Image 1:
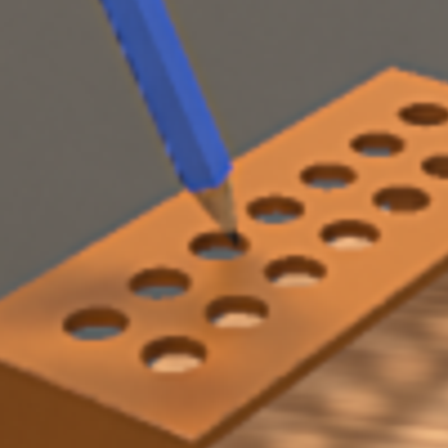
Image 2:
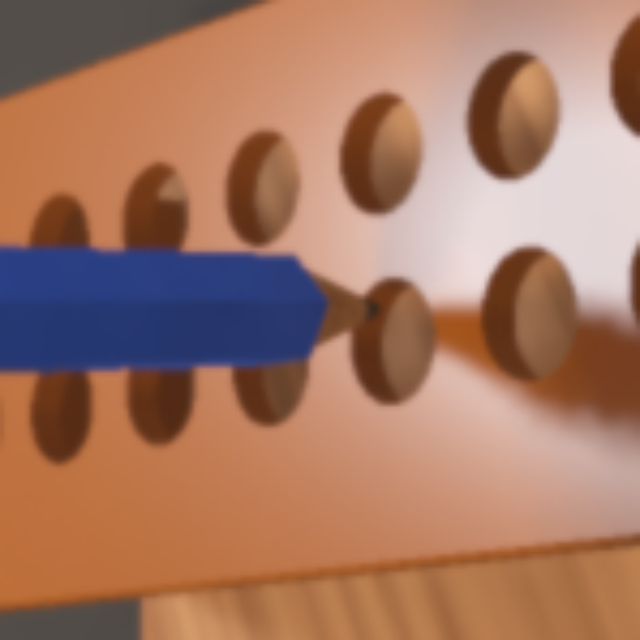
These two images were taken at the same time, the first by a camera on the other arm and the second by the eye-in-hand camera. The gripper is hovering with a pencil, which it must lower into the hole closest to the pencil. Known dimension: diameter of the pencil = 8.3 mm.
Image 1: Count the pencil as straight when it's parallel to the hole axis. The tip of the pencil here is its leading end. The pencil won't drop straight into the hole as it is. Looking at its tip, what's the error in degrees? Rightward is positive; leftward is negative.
+18°
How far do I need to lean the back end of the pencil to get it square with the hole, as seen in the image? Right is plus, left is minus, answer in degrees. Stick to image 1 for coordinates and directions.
18°
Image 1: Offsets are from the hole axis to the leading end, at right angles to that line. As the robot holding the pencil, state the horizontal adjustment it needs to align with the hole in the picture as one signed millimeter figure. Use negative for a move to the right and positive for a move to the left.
+2.6 mm
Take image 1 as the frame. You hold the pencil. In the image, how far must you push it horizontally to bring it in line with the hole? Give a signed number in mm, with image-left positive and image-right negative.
+2.6 mm
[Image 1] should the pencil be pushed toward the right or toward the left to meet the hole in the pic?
toward the left
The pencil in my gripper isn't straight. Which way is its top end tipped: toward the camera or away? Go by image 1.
Toward the camera.
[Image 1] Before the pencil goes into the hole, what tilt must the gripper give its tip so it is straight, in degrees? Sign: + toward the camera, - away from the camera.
+9°
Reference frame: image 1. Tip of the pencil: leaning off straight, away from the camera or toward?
Away
